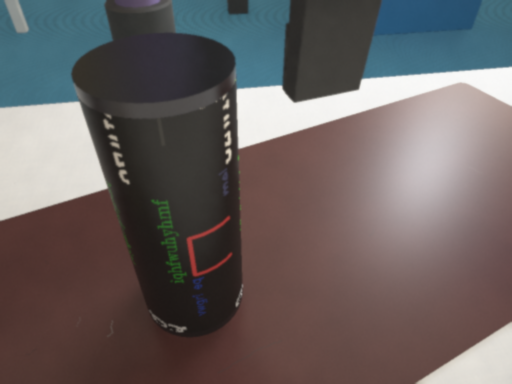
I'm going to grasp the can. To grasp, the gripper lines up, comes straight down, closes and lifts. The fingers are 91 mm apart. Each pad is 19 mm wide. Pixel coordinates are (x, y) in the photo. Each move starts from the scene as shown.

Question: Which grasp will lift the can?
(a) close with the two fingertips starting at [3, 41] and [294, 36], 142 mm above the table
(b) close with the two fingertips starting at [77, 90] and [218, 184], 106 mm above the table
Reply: (b)

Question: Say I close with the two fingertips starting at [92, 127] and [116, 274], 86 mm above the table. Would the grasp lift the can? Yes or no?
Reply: No

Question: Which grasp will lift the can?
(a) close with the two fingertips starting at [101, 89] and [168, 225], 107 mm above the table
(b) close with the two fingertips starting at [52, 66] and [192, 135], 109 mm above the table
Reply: (a)

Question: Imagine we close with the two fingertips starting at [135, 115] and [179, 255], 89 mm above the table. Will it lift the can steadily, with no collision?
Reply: Yes.

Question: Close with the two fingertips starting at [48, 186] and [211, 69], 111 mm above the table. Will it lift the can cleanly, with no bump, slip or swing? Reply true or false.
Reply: true

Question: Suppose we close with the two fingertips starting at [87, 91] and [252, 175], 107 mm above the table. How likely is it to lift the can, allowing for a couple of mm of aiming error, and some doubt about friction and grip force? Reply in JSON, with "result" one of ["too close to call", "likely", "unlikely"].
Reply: {"result": "likely"}

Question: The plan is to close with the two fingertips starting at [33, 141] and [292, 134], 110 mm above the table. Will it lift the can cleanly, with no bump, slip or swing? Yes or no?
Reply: Yes
